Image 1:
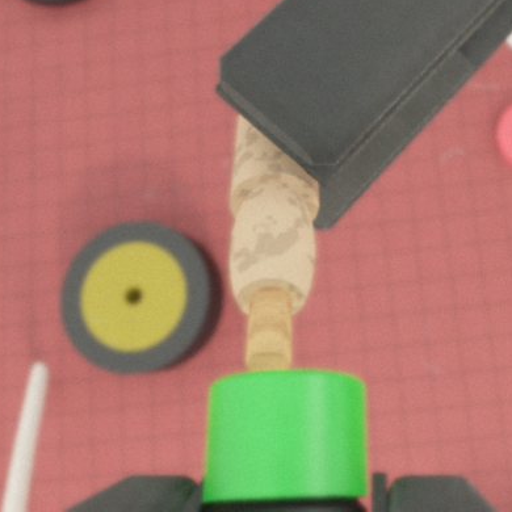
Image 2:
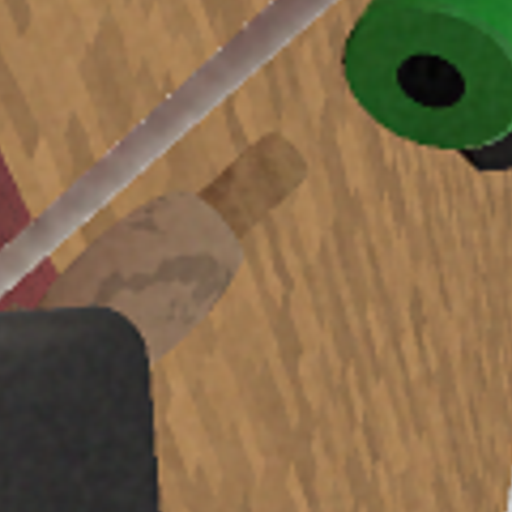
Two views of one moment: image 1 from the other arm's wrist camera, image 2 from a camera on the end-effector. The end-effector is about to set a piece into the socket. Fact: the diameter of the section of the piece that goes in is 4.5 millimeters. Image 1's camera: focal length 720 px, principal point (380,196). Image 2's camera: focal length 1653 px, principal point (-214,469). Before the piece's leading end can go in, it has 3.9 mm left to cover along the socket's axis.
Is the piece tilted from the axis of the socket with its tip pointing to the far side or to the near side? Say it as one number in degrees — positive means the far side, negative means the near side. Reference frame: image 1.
-21.6
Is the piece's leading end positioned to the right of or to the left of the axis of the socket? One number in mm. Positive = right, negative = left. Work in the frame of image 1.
-1.9
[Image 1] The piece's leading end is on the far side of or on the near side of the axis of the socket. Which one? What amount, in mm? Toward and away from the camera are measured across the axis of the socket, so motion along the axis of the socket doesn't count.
Far side, 10.5 mm
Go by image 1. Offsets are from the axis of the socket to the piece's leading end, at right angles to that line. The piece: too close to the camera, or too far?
Too far
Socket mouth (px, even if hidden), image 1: (288,383)
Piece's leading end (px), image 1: (268,363)
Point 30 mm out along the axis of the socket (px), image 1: (293,83)
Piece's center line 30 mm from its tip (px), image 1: (276,164)
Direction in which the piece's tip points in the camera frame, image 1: [0.08, 0.69, -0.72]
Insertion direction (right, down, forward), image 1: [0.04, 0.91, -0.42]
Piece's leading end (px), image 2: (286,155)
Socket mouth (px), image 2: (430,81)
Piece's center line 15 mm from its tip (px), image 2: (136,291)
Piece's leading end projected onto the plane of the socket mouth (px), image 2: (308,120)
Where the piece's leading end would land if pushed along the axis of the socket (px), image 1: (267,404)
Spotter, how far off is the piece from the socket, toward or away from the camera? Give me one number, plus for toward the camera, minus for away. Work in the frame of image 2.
-8.9 mm
